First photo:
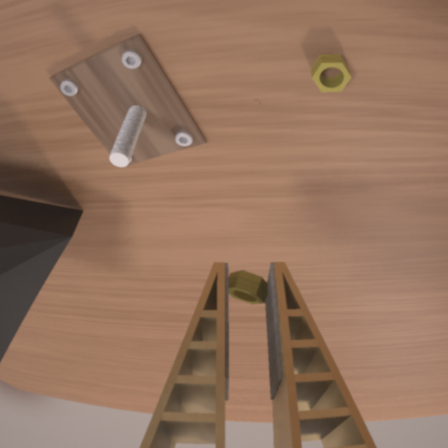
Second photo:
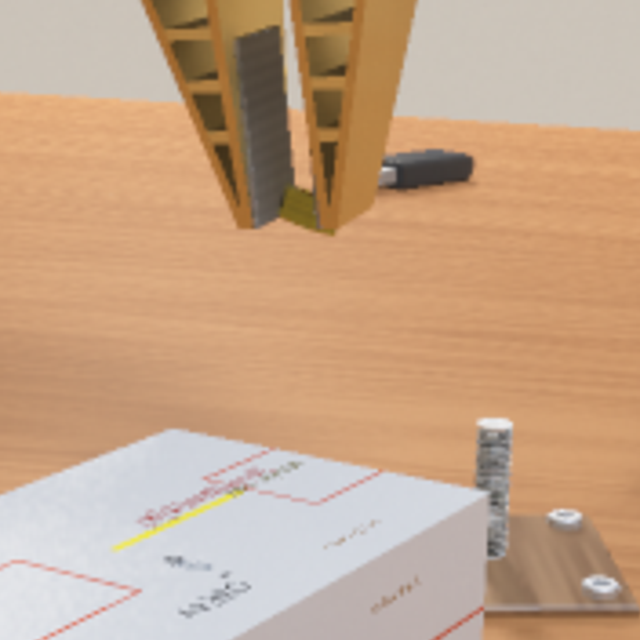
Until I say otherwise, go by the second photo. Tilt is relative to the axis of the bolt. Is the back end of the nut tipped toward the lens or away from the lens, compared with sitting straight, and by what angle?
Away from the lens, 4°

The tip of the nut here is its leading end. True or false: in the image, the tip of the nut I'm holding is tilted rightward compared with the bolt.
False

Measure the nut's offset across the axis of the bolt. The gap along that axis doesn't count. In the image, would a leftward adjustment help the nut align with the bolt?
No

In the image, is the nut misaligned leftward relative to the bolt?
Yes

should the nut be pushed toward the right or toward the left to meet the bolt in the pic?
toward the right

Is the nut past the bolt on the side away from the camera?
Yes

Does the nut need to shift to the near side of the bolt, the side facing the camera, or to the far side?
near

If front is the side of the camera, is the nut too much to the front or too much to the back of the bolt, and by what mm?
Too much to the back, 27.4 mm.
